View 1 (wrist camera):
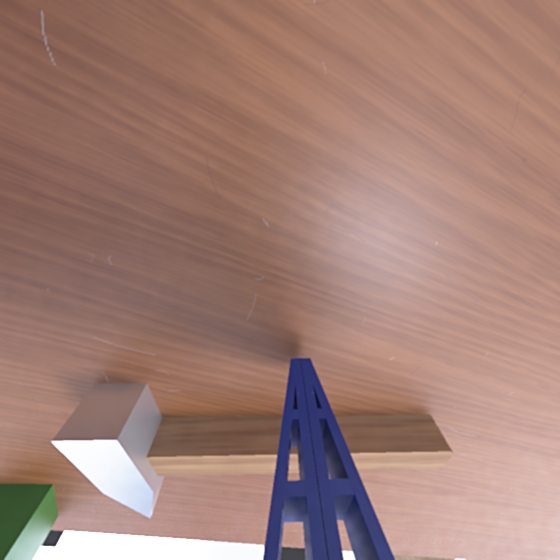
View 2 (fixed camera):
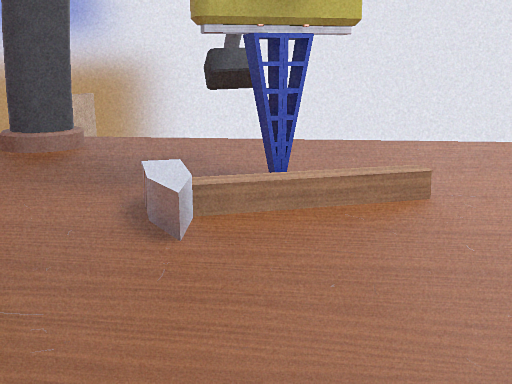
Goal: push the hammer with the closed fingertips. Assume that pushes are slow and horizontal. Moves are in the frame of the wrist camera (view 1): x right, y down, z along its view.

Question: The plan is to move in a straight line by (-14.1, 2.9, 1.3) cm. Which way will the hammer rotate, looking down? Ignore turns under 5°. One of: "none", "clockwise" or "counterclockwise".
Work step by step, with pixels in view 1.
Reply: The push goes from (299, 370) to (21, 416).
In view 1, it goes mostly left.
The center of mass is at (149, 449). Projected to the push's height, it's at (153, 440).
The push's line passes above the center of mass.
Pushing left, above the center of mass, turns it counterclockwise.
Answer: counterclockwise

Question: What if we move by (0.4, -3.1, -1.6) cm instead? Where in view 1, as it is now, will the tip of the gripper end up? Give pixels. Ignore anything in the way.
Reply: (314, 306)
